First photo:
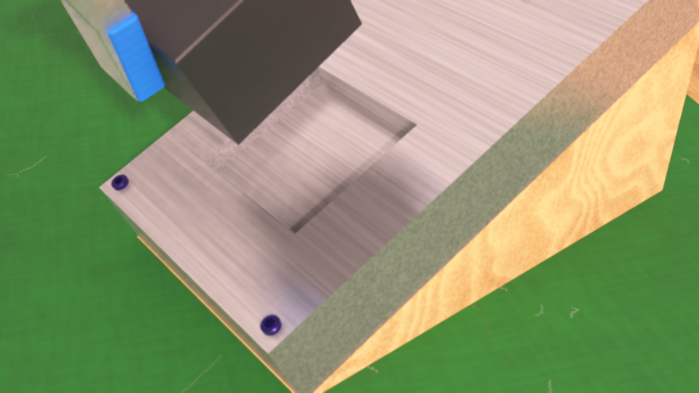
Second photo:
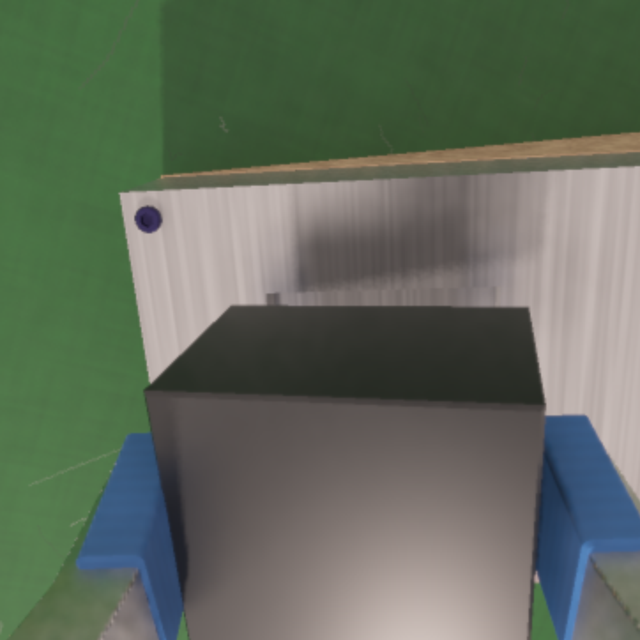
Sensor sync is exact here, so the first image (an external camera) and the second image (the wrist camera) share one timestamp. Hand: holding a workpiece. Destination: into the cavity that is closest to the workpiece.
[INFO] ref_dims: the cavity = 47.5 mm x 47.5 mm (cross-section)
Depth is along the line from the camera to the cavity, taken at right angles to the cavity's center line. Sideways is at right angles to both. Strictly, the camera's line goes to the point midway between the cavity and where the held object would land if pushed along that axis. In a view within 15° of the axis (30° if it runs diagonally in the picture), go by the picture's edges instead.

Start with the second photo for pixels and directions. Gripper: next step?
Tilt the workpiece's rear end 6 degrees to the right and 2 degrees toward the viewer, pivoting on its leading end. Shift the workpiece 7.7 mm away from the viewer. Then push it straight in.
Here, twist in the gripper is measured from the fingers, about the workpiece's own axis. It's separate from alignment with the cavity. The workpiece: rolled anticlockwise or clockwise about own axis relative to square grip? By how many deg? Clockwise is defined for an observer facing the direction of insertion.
0 degrees
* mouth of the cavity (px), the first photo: [306, 142]
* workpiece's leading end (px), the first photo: [251, 52]
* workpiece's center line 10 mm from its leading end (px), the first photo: [235, 27]
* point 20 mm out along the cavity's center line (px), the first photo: [283, 95]
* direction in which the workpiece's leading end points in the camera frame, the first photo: [0.35, 0.53, 0.77]
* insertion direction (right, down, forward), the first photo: [0.30, 0.62, 0.73]
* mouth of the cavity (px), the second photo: [383, 397]
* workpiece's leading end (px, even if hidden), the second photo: [378, 435]
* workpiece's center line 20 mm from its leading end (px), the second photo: [358, 505]
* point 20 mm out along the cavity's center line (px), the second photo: [380, 440]
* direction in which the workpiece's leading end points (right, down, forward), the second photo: [0.22, -0.39, 0.90]
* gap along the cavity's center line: 32.7 mm
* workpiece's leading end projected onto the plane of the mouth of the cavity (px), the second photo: [384, 363]
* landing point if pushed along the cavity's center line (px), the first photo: [292, 131]
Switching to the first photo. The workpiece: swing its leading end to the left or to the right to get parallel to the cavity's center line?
left
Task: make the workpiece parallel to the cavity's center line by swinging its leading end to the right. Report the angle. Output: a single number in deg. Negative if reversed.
-5
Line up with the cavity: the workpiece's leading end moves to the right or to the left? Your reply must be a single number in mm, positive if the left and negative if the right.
-2.4
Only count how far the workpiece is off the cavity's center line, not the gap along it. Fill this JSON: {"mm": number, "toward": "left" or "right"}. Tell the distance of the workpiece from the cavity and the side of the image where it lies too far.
{"mm": 2.4, "toward": "left"}
